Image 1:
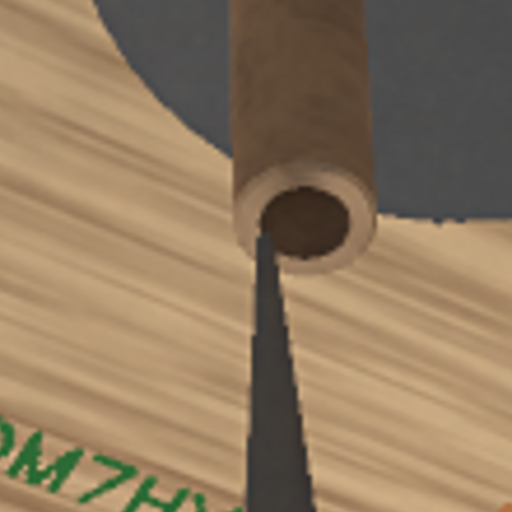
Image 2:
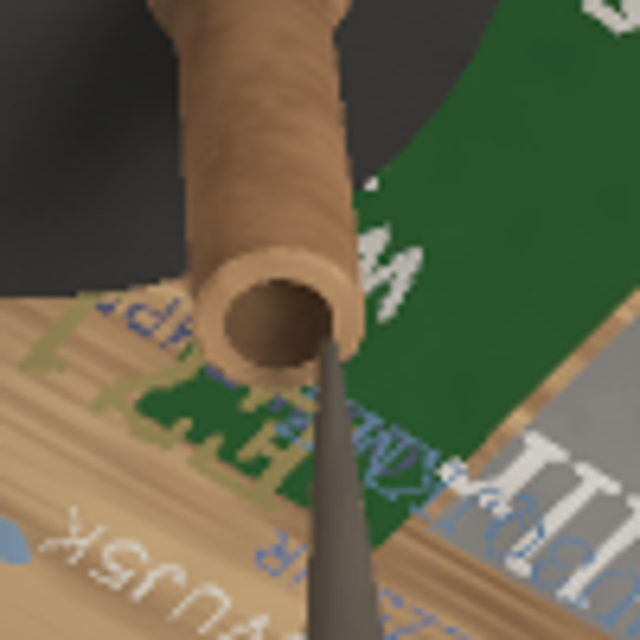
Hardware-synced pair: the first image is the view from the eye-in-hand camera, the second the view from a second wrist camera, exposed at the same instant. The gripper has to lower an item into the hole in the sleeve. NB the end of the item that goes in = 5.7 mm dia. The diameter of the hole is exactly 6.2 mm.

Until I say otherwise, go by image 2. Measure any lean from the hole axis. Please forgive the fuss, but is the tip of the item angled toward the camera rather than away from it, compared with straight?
Yes
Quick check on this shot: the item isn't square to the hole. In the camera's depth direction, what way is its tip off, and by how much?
Toward the camera, 2°
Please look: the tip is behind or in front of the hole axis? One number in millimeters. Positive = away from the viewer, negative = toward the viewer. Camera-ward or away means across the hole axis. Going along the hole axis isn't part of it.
0.6
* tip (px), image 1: (265, 239)
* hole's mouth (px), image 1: (305, 223)
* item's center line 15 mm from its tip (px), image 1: (273, 384)
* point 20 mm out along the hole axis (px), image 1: (312, 425)
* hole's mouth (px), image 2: (279, 324)
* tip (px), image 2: (328, 345)
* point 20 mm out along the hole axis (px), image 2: (298, 547)
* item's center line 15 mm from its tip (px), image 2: (337, 517)
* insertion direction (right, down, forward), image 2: [-0.09, -0.68, 0.73]
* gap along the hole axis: 1.6 mm
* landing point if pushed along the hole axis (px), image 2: (326, 329)
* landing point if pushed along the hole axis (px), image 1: (265, 224)
